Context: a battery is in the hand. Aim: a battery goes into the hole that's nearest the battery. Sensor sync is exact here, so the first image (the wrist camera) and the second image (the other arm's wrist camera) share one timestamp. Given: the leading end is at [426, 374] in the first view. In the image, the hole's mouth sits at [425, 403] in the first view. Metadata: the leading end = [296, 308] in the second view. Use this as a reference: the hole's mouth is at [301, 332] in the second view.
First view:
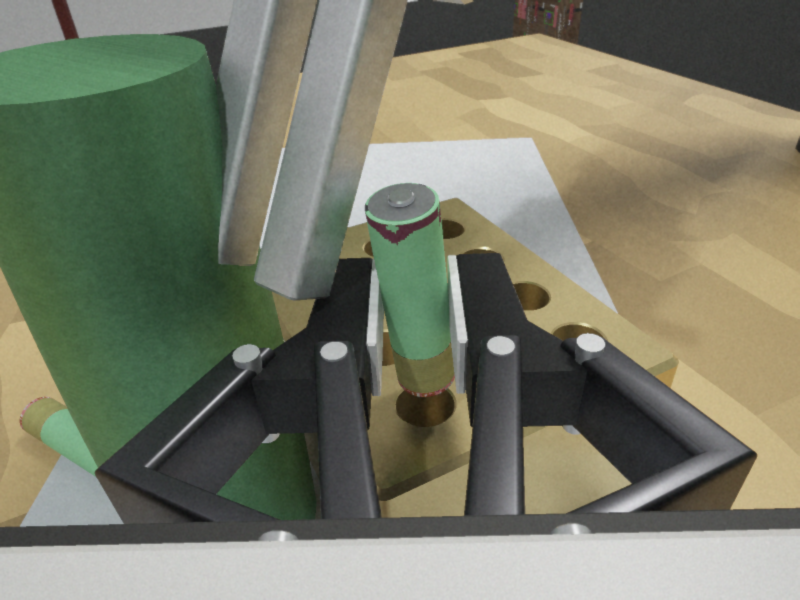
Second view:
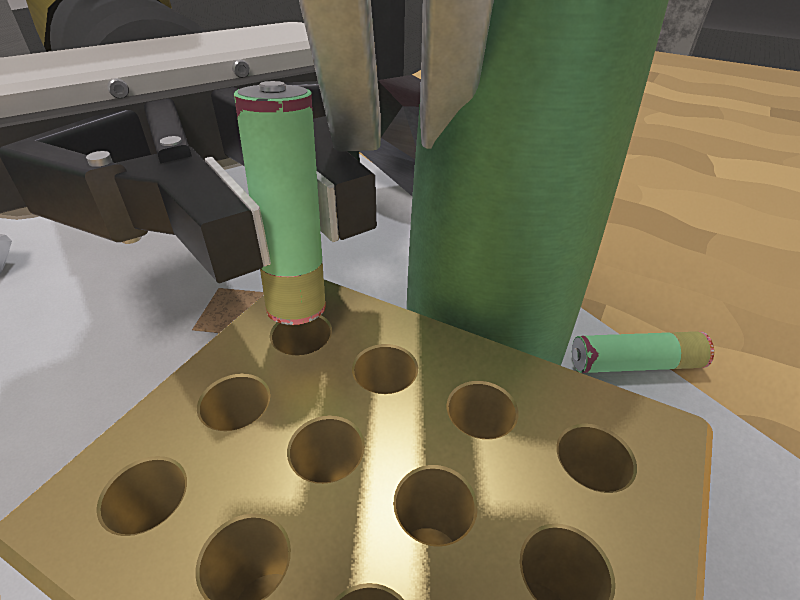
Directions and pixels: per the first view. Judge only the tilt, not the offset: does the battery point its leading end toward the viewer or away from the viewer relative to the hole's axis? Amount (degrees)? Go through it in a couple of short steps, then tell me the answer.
Leading end at [426, 374]
50 mm back along its center line: [401, 201]
If it were straight, that would be at [422, 187]
The difference has a component of 11.4 px toward the viewer
At about 2.32 px/mm, that's 11.4 / 2.32 = 4.9 mm
Its back end leans asin(4.9 / 50) = 6° that way, so its leading end points away from the viewer
=> Away, 6°
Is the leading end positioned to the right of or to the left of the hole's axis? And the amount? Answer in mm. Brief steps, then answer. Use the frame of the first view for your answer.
Leading end at [426, 374], hole at [425, 403]
Gap along the axis ≈ 9.1 mm
Pushed straight in, it lands at [426, 400]
Its miss has a component of 2.0 px to the right
Scale that way ≈ 3.94 px/mm
Offset = 2.0 / 3.94 = 0.5 mm
=> Right, 0.5 mm
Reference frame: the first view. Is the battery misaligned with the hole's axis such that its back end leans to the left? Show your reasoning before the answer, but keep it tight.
Leading end at [426, 374]
50 mm back along its center line: [401, 201]
If it were straight, that would be at [422, 187]
The difference has a component of 21.1 px to the left
At about 5.22 px/mm, that's 21.1 / 5.22 = 4.0 mm
Its back end leans asin(4.0 / 50) = 5° that way, so its leading end points to the right
=> Yes
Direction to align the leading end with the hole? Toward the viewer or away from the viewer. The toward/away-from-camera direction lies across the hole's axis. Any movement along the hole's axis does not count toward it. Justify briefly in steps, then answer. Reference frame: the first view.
The first view: leading end at [426, 374], hole at [425, 403]
The second view: leading end at [296, 308], hole at [301, 332]
Let g be the gap along the axis, d the offset away from the first view's camera, and s the offset to the right in the first view
s ≈ 0.5 mm
In the first view it looks 6.8 mm out along the axis: 0.69 g + 0.72 d = 6.8
In the second view it looks 6.0 mm out along the axis: 0.72 g - 0.65 d - 0.22 s = 6.0
Solving: g = 9.1 mm, d = 0.7 mm
=> Toward
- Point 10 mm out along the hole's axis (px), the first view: [424, 374]
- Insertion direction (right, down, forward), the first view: [0.04, 0.81, 0.59]
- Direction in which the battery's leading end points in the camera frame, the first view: [0.12, 0.74, 0.66]
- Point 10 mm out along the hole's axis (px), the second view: [296, 303]
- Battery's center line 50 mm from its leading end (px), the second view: [272, 90]
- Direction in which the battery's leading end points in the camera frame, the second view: [-0.03, 0.83, 0.55]
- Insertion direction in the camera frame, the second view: [-0.02, 0.76, 0.65]
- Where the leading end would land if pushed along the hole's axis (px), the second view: [300, 335]
